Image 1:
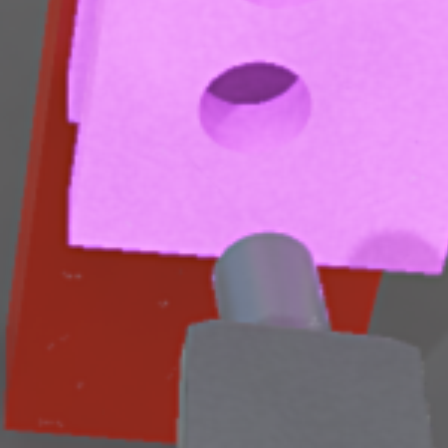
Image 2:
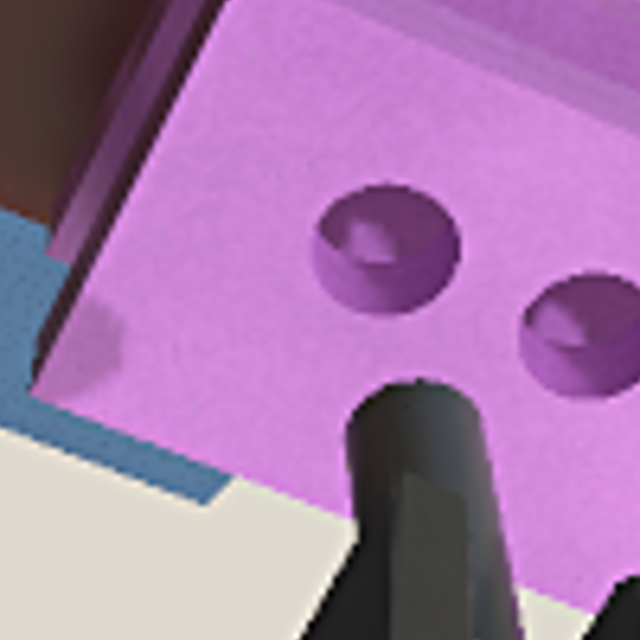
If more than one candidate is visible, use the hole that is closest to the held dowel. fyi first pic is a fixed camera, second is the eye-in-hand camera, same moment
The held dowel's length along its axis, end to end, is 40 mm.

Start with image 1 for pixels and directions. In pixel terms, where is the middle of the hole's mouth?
x=254, y=108

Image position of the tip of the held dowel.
x=263, y=269

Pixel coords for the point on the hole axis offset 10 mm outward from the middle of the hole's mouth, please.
x=262, y=176

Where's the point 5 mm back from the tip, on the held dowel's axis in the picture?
x=270, y=305

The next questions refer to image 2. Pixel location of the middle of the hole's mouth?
x=385, y=251

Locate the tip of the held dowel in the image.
x=413, y=430

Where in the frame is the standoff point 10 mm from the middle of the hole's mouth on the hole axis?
x=391, y=327

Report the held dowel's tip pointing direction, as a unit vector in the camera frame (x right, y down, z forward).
[-0.09, -0.63, 0.77]

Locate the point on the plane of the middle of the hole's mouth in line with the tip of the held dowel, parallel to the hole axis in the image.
x=396, y=242

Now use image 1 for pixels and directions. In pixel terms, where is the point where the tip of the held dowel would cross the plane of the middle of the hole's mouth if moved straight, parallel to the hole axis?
x=246, y=104

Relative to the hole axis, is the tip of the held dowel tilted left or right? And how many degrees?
left, 3.3°

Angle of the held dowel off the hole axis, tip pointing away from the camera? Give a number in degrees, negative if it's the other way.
3.5
